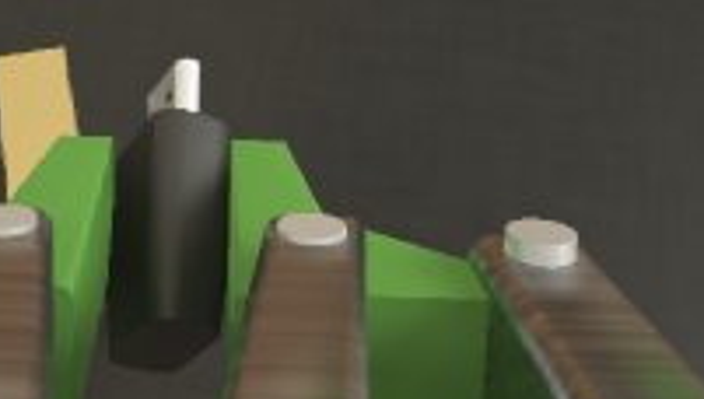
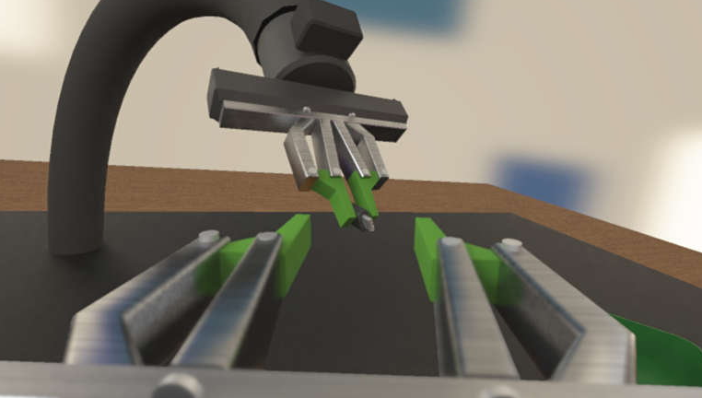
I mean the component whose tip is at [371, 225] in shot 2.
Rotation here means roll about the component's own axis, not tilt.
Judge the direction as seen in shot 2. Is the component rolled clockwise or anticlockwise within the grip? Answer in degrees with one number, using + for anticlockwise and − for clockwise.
+24
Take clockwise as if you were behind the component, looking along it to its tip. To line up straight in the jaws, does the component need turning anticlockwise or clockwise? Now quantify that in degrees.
Anticlockwise, 24 degrees
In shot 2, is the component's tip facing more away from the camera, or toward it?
Toward
